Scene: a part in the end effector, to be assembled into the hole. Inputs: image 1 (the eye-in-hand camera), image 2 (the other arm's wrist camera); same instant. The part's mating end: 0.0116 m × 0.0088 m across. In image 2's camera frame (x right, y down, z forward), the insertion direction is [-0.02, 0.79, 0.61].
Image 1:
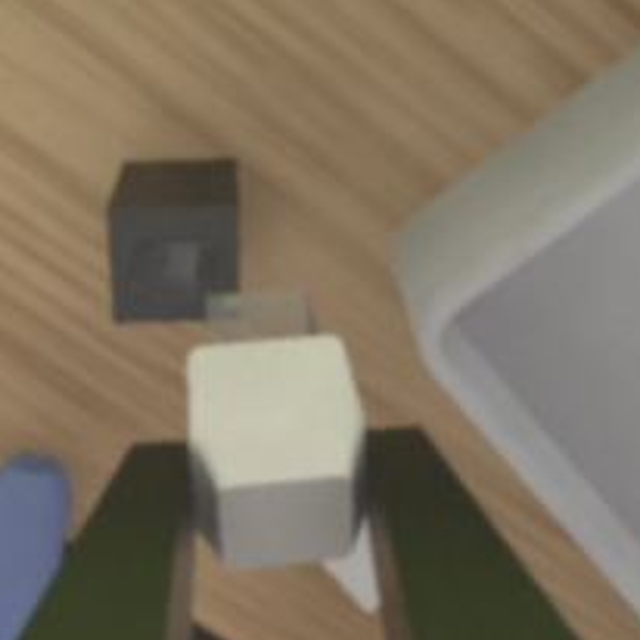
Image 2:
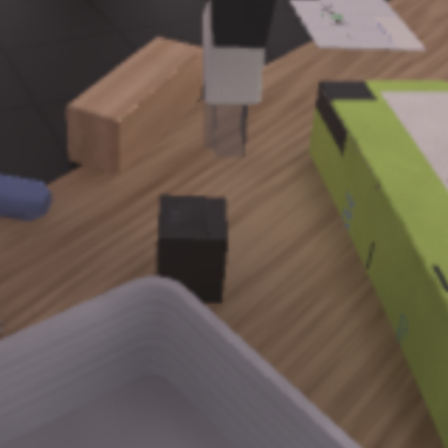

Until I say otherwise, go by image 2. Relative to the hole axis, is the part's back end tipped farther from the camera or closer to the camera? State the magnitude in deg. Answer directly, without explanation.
Closer, 3°
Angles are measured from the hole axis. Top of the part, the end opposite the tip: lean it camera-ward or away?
Away
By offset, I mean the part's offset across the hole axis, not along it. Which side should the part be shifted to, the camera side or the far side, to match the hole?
The far side, 11 mm.
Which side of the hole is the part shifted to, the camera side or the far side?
The camera side, 11 mm.
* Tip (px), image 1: [257, 316]
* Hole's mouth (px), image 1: [174, 265]
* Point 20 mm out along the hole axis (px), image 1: [163, 330]
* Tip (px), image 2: [228, 143]
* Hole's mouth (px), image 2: [192, 216]
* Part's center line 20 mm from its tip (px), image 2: [231, 66]
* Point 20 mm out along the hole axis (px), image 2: [196, 151]
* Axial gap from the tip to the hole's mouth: 30 mm
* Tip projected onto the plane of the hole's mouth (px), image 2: [219, 246]
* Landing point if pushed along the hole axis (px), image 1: [254, 220]
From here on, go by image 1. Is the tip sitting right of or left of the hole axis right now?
Right
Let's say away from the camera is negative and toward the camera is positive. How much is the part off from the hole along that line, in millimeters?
+8 mm
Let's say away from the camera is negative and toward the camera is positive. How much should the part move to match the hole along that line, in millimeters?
-8 mm
